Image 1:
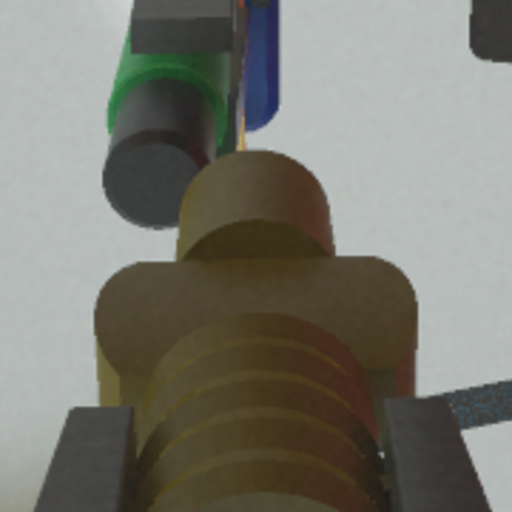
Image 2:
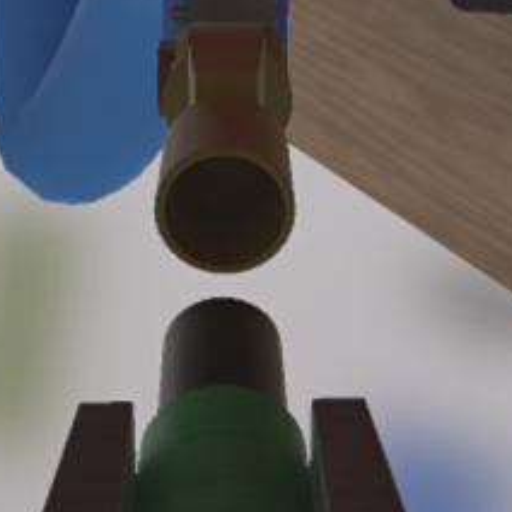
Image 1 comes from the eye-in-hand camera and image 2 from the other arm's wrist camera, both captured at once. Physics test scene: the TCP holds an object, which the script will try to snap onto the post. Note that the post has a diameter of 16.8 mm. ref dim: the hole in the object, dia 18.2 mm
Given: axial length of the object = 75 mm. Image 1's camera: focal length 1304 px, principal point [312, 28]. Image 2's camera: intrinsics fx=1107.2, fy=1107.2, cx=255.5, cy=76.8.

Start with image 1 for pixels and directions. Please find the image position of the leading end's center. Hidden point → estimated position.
[255, 217]

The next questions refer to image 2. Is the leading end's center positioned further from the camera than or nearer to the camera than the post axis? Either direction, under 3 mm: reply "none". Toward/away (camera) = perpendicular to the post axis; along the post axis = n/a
Nearer

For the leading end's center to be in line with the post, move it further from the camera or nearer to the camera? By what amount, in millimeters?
Further, 14.5 mm

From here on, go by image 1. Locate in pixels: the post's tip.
[157, 184]

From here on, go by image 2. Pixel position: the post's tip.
[222, 343]

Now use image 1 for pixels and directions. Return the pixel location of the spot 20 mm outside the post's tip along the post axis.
[148, 249]

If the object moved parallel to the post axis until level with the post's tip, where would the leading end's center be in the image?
[254, 179]

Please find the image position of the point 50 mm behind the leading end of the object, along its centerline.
[259, 430]

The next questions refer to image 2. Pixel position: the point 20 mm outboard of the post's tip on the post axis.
[221, 274]

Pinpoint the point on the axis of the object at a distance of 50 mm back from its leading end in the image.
[227, 98]

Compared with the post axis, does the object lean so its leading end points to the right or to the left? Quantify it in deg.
Left, 1 degree

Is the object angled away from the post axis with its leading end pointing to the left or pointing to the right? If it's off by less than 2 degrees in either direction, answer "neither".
neither

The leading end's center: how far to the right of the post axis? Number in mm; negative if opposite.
+0.6

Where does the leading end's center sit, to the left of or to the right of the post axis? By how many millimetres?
Right, 0.6 mm

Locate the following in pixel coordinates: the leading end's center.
[224, 212]

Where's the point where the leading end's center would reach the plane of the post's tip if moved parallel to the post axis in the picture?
[225, 251]

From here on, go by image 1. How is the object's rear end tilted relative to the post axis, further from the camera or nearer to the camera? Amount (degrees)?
Nearer, 1 degree

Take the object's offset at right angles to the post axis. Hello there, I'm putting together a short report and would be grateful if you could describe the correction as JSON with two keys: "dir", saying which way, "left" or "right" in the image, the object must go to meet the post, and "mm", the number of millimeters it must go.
{"dir": "left", "mm": 14.4}

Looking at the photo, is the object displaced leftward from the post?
No
